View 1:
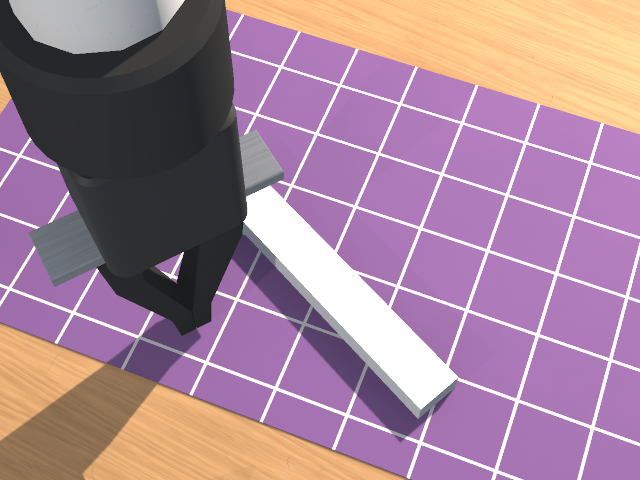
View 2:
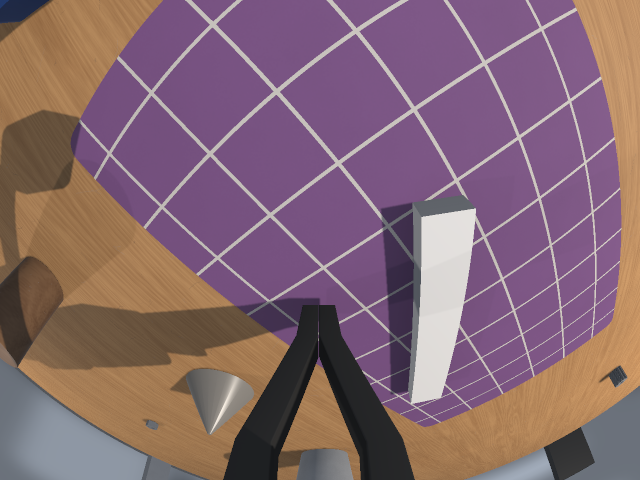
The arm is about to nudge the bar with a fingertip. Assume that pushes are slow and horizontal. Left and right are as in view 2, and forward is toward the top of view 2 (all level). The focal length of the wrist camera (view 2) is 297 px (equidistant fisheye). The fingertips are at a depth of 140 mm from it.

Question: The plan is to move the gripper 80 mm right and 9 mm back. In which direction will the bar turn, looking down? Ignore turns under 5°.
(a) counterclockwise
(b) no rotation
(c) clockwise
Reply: c
